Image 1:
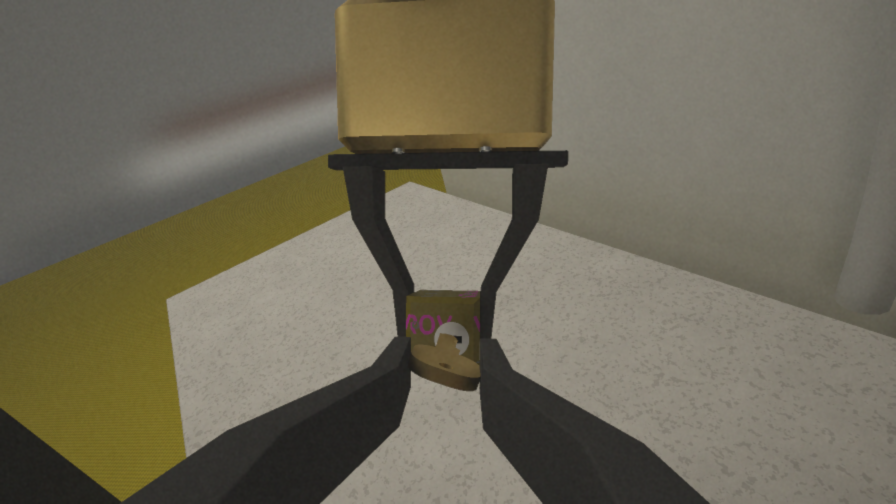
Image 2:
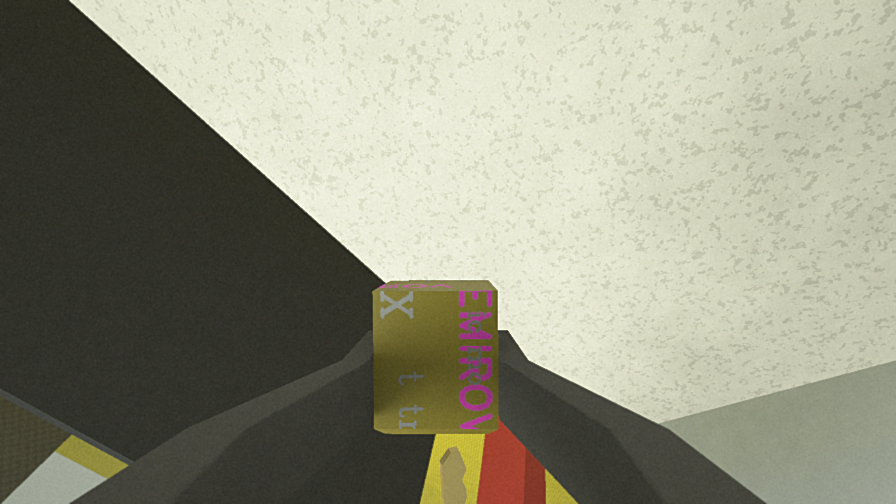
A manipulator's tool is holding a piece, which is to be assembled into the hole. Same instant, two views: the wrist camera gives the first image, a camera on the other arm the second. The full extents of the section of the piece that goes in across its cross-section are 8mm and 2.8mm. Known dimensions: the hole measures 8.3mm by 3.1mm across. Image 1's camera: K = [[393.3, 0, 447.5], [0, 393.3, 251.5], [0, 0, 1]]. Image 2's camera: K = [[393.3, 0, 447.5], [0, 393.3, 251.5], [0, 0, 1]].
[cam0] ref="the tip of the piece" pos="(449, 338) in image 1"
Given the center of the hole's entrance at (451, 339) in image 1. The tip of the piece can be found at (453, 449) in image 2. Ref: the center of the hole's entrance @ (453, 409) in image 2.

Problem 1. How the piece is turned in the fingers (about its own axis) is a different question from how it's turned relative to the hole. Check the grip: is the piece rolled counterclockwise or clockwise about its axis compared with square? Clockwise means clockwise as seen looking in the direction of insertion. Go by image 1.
clockwise
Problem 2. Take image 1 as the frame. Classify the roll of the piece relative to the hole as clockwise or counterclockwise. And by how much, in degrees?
clockwise, 17°
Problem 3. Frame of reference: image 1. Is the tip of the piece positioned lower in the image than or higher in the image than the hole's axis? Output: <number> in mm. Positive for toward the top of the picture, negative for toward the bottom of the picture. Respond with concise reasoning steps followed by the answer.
Tip at (449, 338), hole at (451, 339)
Gap along the axis ≈ 10.2 mm
Pushed straight in, it lands at (451, 333)
Its miss has a component of 6.3 px toward the top of the picture
Scale that way ≈ 2.5 px/mm
Offset = 6.3 / 2.5 = 2.5 mm
So: 2.5
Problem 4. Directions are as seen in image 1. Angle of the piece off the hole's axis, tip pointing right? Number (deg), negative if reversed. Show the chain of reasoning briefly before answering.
Tip at (449, 338)
30 mm back along its center line: (446, 359)
If it were straight, that would be at (439, 358)
The difference has a component of 6.6 px right
At about 3.32 px/mm, that's 6.6 / 3.32 = 2.0 mm
Its rear end leans asin(2.0 / 30) = 4° that way, so its tip points left
So: -4
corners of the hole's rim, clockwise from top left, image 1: (441, 335), (462, 335), (462, 343), (441, 343)
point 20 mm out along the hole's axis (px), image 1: (446, 351)
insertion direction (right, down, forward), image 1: [0.10, 0.02, 0.99]
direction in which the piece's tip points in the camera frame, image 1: [0.04, 0.01, 1.00]
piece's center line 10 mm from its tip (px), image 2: (456, 484)
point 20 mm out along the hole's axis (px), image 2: (453, 478)
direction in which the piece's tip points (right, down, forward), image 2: [-0.07, -1.00, -0.03]
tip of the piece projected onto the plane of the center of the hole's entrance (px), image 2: (453, 413)
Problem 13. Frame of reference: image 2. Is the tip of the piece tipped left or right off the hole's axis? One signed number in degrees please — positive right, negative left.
-4
